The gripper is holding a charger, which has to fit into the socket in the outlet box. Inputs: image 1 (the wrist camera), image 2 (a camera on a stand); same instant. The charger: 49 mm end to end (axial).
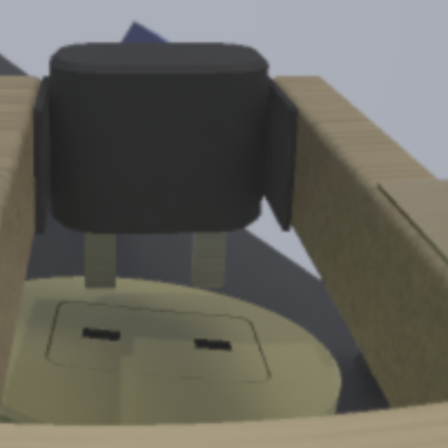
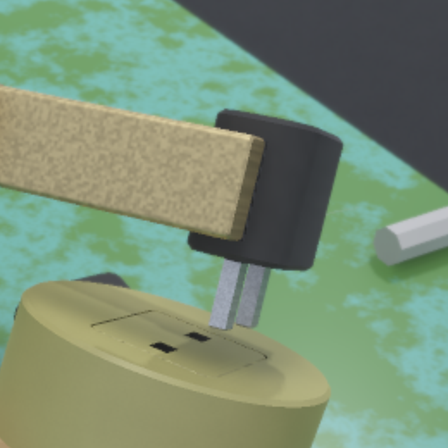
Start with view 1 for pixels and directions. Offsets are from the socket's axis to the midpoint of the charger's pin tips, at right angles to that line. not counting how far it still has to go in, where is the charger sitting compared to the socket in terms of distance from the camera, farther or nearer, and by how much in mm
farther, 10.5 mm
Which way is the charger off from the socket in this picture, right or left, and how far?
Left, 2.1 mm
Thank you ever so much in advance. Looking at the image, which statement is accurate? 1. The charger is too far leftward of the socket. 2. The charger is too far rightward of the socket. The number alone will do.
1
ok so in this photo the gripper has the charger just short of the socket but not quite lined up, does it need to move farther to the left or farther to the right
farther to the right
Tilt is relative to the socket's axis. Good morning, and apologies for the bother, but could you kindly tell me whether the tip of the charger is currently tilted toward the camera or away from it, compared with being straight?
Away
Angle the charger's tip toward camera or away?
toward
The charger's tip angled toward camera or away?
away
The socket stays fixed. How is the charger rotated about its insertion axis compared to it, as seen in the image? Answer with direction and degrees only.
counterclockwise 3 degrees
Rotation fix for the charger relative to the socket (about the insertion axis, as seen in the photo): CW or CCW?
CW
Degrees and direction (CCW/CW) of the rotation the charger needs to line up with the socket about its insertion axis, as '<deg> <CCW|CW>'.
3 CW
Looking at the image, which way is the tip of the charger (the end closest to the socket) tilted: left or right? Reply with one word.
right
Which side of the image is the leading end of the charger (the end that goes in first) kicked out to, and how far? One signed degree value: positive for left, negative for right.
-5°
